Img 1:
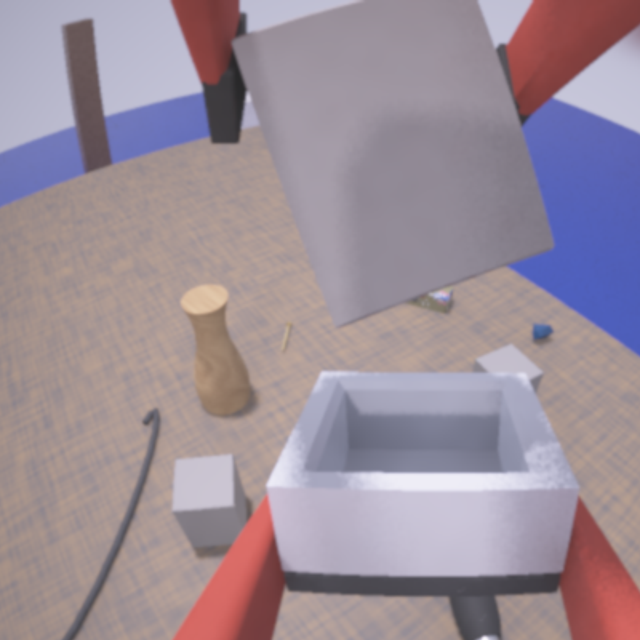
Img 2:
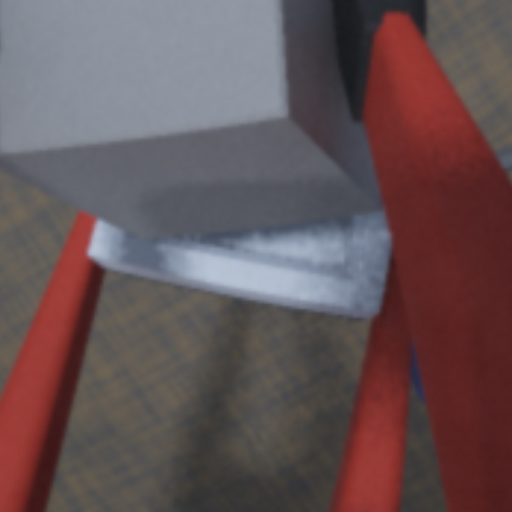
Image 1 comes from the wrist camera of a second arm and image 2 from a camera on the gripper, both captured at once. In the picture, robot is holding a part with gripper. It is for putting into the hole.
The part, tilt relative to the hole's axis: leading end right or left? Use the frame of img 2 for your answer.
Right
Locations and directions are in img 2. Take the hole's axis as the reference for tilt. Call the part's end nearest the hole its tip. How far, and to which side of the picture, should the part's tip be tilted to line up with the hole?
18° to the left
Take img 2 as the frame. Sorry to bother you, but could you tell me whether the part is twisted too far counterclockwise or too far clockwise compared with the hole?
Counterclockwise
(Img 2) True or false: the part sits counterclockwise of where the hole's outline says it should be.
True.
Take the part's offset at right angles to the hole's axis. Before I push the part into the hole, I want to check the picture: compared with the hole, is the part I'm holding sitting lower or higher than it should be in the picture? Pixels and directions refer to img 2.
lower
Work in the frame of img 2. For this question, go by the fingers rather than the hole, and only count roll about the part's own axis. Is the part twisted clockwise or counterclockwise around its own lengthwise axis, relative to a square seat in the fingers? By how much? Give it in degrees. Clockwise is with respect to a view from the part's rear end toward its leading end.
Clockwise, 1°
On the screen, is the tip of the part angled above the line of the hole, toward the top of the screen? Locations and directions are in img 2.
No
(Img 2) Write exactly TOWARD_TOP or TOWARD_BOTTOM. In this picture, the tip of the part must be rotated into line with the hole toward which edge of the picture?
TOWARD_TOP
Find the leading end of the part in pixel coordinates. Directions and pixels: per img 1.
(422, 273)
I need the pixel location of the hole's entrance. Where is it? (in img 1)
(423, 418)
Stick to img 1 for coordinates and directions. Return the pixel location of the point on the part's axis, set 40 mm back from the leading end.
(356, 80)
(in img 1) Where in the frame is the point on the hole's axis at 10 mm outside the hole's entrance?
(423, 376)
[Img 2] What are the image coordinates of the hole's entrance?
(261, 149)
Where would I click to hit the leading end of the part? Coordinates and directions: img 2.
(254, 113)
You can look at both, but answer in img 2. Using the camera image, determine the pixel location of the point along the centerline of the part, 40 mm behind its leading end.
(152, 16)
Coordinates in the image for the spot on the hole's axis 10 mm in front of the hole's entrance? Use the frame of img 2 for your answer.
(261, 136)
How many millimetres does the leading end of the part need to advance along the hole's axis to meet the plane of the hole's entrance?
32.8 mm
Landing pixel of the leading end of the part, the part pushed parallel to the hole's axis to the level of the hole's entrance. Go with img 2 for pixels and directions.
(257, 159)
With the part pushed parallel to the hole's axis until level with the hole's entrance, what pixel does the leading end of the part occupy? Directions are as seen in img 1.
(421, 423)
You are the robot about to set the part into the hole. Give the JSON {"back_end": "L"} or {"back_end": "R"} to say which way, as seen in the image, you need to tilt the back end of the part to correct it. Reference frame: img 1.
{"back_end": "R"}
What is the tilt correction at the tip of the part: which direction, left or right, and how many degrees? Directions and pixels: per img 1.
Left, 18°
